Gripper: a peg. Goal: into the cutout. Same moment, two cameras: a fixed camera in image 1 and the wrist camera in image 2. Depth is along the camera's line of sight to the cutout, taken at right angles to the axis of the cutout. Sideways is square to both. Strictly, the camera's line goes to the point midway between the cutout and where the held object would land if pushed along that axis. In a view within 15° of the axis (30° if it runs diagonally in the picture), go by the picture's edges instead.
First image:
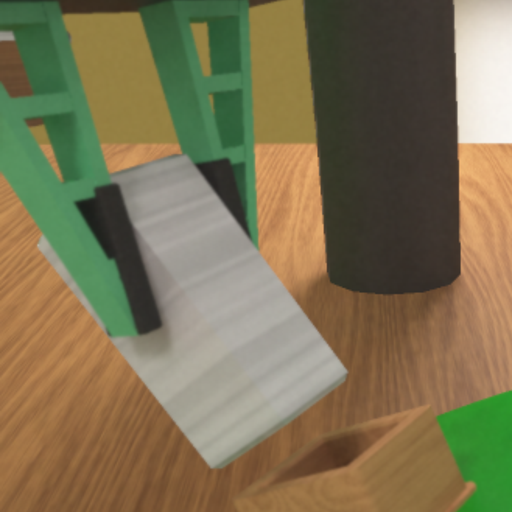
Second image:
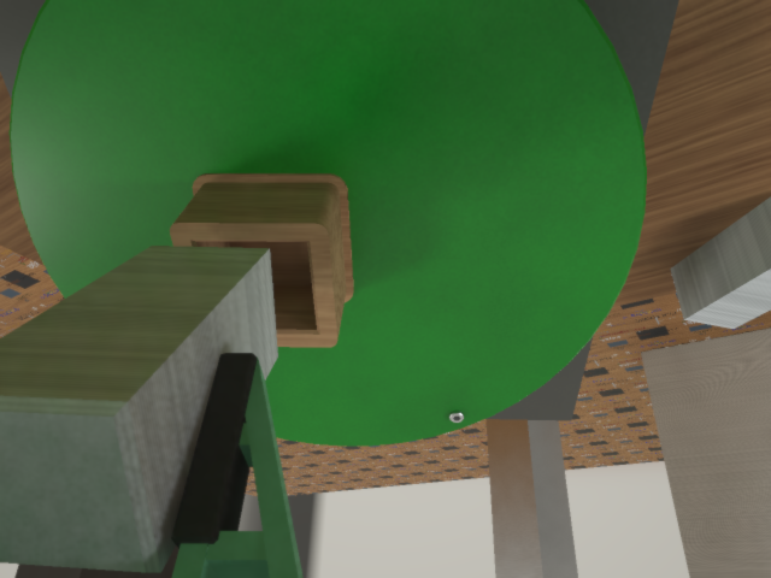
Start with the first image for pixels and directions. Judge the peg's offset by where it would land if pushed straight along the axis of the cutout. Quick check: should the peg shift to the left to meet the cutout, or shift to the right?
It should shift to the right.
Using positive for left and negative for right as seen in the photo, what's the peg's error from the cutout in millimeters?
+6.9 mm
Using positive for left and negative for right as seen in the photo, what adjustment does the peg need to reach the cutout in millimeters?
-6.9 mm
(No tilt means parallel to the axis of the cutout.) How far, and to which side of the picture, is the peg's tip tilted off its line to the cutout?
11° to the right
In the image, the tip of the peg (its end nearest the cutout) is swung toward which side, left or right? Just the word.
right
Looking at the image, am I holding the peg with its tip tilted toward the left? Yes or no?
No
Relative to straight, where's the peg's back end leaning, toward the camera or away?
It's leaning away from the camera.
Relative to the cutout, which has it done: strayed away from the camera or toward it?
toward
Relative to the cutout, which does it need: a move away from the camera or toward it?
away
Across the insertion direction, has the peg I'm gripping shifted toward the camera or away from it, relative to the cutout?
It has shifted toward the camera.
